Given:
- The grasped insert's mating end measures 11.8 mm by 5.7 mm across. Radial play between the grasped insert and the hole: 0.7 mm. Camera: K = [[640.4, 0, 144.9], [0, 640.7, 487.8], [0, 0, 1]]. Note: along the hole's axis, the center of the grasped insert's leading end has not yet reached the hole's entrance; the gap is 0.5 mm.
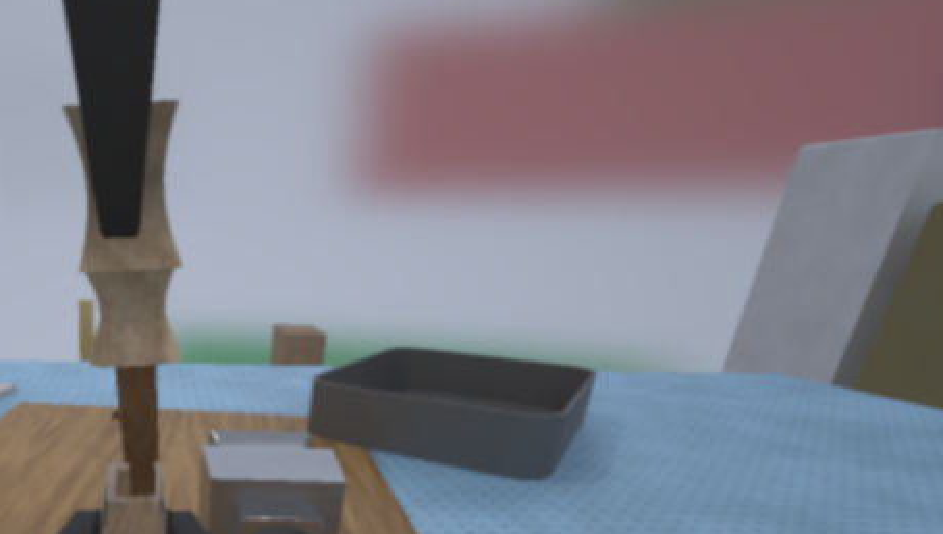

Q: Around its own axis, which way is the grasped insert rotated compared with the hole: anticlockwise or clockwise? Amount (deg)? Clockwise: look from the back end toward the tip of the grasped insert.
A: Anticlockwise, 1°
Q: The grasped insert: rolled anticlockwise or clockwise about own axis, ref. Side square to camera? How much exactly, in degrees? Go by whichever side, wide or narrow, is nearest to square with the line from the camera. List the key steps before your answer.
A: Across its tip, its midline runs from (130, 484) to (154, 482)
Square to the camera, that would run from (130, 484) to (154, 482)
So it's rolled about 0°
Final answer: 0°
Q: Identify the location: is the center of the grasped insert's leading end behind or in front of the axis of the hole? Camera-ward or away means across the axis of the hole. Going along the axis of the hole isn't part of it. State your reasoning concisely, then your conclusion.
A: Tip at (142, 483), hole at (133, 481)
Gap along the axis ≈ 0.5 mm
Pushed straight in, it lands at (142, 485)
Its miss has a component of 3.7 px toward the viewer
Scale that way ≈ 1.97 px/mm
Offset = 3.7 / 1.97 = 1.9 mm
Final answer: In front
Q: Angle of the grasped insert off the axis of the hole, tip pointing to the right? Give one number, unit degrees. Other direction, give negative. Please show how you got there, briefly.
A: Tip at (142, 483)
50 mm back along its center line: (129, 253)
If it were straight, that would be at (145, 252)
The difference has a component of 15.6 px to the left
At about 5.21 px/mm, that's 15.6 / 5.21 = 3.0 mm
Its back end leans asin(3.0 / 50) = 3° that way, so its tip points to the right
Final answer: 3
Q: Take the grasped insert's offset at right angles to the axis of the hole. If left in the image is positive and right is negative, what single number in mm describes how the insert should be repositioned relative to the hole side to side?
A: +2.0 mm
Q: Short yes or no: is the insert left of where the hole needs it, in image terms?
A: No
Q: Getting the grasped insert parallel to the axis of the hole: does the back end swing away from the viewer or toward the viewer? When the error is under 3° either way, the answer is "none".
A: none
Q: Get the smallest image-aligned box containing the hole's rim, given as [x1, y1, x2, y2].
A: [117, 469, 150, 494]
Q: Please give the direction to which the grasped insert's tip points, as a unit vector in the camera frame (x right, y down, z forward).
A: [0.05, 0.87, 0.49]
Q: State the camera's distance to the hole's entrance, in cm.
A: 14.8 cm
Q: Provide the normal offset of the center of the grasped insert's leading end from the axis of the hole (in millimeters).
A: 2.8 mm
